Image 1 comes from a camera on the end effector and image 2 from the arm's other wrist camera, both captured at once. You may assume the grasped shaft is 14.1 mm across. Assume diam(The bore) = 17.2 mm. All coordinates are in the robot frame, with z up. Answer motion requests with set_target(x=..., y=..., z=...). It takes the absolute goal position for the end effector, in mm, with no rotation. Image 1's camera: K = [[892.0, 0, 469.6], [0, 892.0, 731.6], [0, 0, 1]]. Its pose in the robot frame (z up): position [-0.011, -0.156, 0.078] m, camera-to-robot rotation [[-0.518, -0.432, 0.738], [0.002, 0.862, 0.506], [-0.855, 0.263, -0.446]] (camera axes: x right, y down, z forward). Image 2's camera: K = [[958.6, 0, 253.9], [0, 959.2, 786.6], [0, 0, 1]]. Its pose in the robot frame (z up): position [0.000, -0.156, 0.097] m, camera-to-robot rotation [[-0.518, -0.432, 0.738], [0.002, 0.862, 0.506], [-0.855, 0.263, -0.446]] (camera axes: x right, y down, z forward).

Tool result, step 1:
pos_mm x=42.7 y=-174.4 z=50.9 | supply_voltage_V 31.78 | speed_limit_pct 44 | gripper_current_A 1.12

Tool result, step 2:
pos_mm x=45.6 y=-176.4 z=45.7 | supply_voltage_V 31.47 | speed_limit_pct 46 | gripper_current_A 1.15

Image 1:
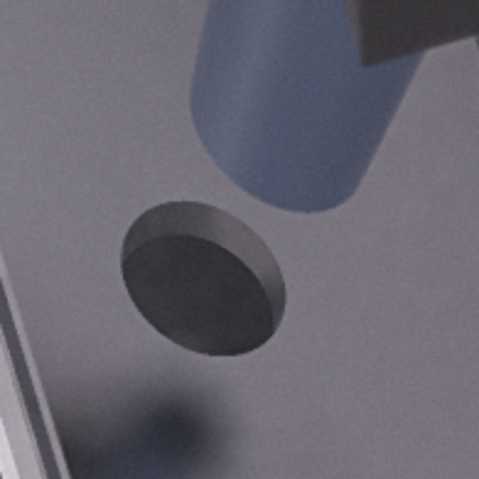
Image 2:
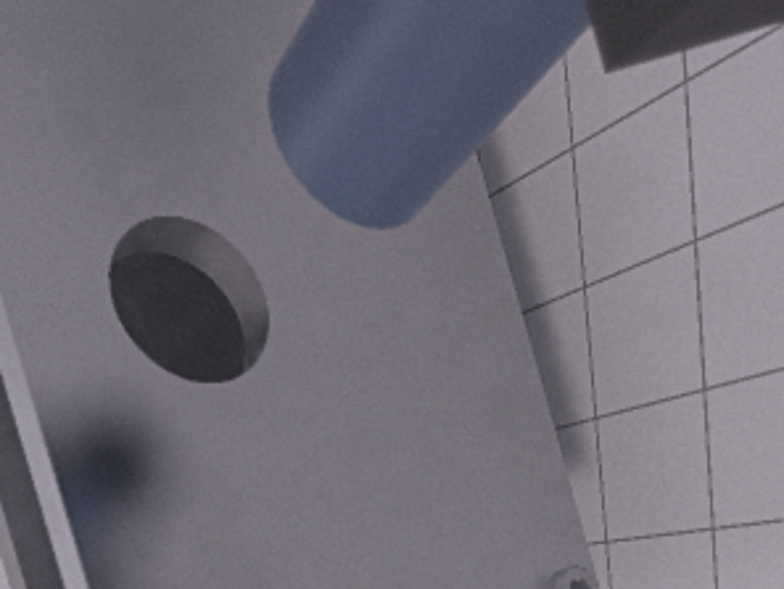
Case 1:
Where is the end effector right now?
x=45.6 y=-176.4 z=45.7
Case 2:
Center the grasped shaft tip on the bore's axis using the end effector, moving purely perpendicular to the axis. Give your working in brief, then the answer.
Now at x=45.6 y=-176.4 z=45.7
Move by x=2.3 y=-3.5 z=-0.1
x: 45.6 + 2.3 = 47.9
y: -176.4 - 3.5 = -179.9
z: 45.7 - 0.1 = 45.6
So: set_target(x=47.9, y=-179.9, z=45.6)
